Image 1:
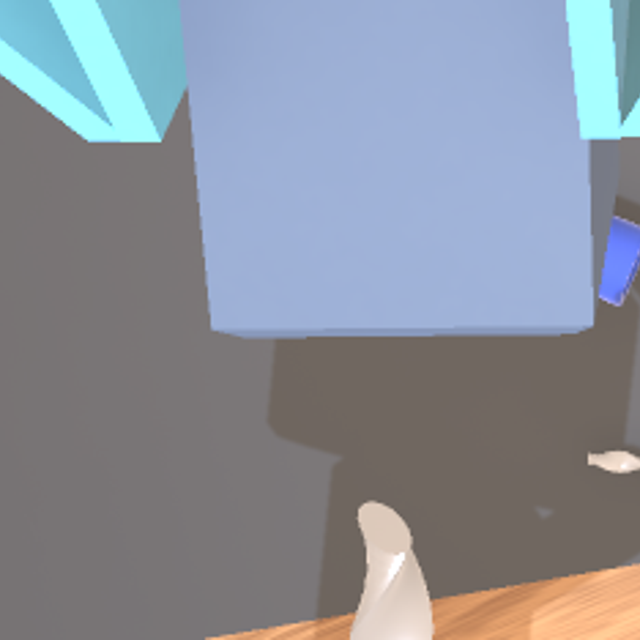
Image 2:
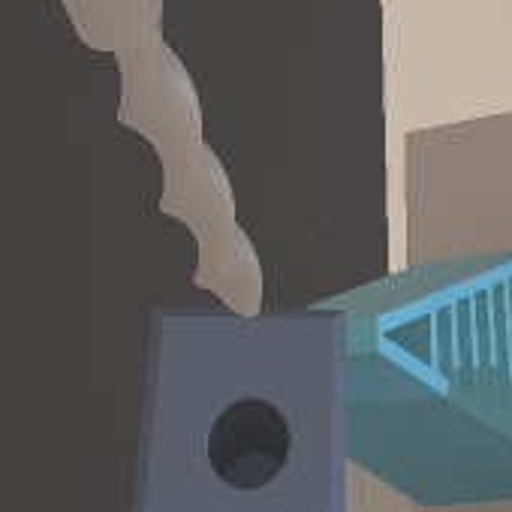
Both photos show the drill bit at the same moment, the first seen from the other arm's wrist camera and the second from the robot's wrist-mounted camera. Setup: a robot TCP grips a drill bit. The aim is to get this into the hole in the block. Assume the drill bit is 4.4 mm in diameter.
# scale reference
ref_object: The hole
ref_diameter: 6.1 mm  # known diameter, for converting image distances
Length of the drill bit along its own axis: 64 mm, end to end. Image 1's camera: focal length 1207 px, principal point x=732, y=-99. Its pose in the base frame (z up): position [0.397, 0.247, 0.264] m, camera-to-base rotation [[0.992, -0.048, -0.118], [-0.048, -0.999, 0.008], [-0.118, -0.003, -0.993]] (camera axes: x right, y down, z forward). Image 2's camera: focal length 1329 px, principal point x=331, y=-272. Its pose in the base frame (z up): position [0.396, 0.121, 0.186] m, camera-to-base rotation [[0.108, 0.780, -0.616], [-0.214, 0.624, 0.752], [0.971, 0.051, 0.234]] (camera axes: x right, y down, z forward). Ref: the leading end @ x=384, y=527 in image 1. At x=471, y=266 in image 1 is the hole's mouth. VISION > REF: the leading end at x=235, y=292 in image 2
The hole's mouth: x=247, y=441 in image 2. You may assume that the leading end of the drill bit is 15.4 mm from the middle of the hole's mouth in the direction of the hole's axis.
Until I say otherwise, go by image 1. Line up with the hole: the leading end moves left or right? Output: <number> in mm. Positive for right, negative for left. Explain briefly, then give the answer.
Leading end at x=384, y=527, hole at x=471, y=266
Gap along the axis ≈ 15.4 mm
Pushed straight in, it lands at x=365, y=262
Its miss has a component of 105.4 px left
Scale that way ≈ 20.63 px/mm
Offset = 105.4 / 20.63 = 5.1 mm
Answer: 5.1
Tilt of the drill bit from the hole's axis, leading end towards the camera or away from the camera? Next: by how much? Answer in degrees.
towards, 7 degrees
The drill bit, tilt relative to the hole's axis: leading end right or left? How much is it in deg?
0 degrees
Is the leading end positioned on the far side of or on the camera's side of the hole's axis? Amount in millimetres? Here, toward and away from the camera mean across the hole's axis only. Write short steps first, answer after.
Image 1: leading end at x=384, y=527, hole at x=471, y=266
Image 2: leading end at x=235, y=292, hole at x=247, y=441
Let g be the gap along the axis, d the offset away from image 1's camera, and s the offset to the right in image 1
s ≈ -5.1 mm
In image 1 it looks 12.8 mm out along the axis: 0.88 g - 0.47 d - 0.02 s = 12.8
In image 2 it looks 0.9 mm across the axis (right is positive): -0.88 d - 0.48 s = 0.9
Solving: g = 15.4 mm, d = 1.8 mm
Answer: far side, 1.8 mm
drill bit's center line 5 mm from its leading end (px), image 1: x=389, y=599
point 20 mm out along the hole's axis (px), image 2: x=232, y=353
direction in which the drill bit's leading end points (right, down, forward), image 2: [0.11, 0.70, 0.71]
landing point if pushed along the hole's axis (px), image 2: x=246, y=364
